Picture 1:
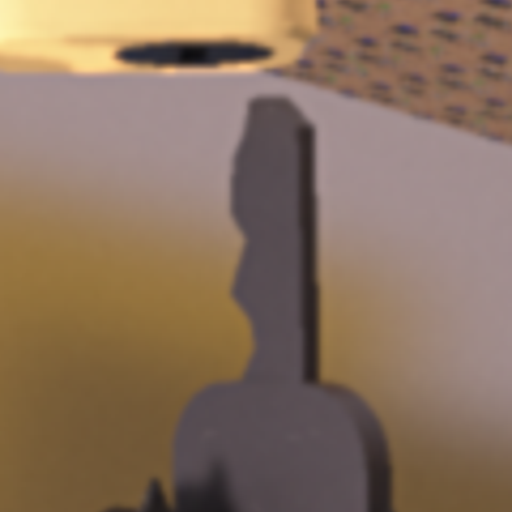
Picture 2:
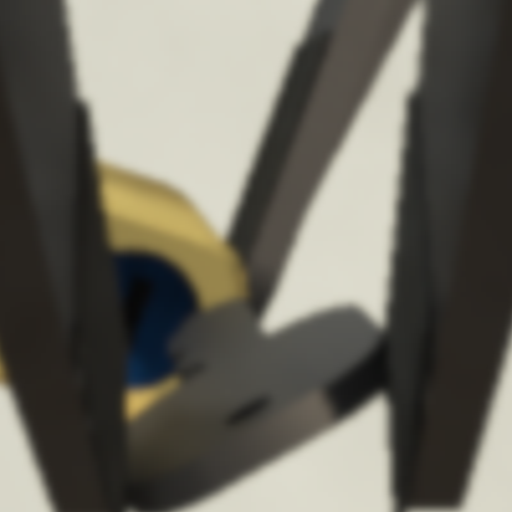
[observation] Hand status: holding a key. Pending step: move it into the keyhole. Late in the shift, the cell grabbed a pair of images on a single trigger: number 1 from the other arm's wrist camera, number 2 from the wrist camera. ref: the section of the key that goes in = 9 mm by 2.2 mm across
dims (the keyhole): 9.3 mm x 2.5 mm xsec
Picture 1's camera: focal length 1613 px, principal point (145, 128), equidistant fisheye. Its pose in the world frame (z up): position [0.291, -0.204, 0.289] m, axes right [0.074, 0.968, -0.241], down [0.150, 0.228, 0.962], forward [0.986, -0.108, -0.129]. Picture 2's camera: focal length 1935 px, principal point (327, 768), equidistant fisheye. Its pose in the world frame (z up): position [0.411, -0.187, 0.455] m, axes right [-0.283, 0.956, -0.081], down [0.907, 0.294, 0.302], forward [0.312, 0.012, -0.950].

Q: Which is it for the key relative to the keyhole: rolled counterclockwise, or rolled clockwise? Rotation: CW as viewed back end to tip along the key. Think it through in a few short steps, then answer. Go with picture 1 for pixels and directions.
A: Across its tip, its midline runs from (258, 99) to (279, 95)
Matched to the keyhole, that would run from (267, 99) to (270, 95)
So it's rolled about 40° clockwise
Final answer: Clockwise

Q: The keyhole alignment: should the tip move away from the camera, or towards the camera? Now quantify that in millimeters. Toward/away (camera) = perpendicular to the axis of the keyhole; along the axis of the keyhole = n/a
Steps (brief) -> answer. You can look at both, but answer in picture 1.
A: Tip at (268, 97), keyhole at (193, 54)
Gap along the axis ≈ 4.4 mm
Pushed straight in, it lands at (267, 48)
Its miss has a component of 4.6 px towards the camera
Scale that way ≈ 1.87 px/mm
Offset = 4.6 / 1.87 = 2.5 mm
Final answer: Away, 2.5 mm

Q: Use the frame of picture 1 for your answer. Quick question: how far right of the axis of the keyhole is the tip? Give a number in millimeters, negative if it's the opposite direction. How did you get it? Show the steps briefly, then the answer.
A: Tip at (268, 97), keyhole at (193, 54)
Gap along the axis ≈ 4.4 mm
Pushed straight in, it lands at (267, 48)
Its miss has a component of 73.9 px right
Scale that way ≈ 11.07 px/mm
Offset = 73.9 / 11.07 = 6.7 mm
Final answer: 6.7

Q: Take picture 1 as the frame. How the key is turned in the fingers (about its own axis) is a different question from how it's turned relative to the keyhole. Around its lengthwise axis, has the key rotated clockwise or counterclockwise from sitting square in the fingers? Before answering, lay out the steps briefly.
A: Across its tip, its midline runs from (258, 99) to (279, 95)
Square in the fingers, that would run from (254, 98) to (283, 96)
So it's rolled about 27° counterclockwise
Final answer: Counterclockwise
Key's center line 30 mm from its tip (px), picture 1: (275, 435)
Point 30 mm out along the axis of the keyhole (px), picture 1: (199, 386)
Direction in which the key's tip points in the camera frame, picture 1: [-0.02, -0.99, 0.12]
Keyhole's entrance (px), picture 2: (129, 320)
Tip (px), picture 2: (203, 322)
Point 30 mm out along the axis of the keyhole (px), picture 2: (149, 380)
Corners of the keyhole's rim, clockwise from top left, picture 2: (133, 273), (156, 281), (125, 366), (101, 358)
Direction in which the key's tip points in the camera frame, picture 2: [-0.16, -0.40, 0.90]
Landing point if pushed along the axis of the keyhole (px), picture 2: (199, 314)

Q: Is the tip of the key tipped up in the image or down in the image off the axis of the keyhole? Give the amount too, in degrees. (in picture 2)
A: 0°
